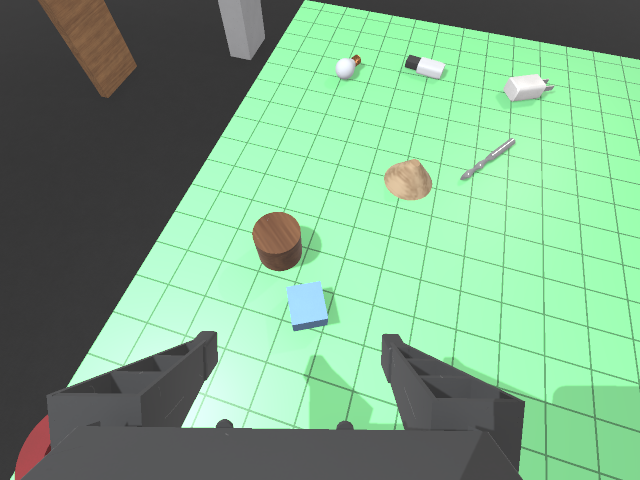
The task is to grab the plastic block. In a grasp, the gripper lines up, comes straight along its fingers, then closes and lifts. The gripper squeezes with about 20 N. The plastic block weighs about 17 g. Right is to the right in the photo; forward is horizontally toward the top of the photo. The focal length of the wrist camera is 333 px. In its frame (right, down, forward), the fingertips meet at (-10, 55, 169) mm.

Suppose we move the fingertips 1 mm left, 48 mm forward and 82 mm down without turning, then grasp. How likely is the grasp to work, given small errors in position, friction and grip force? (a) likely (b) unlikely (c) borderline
c
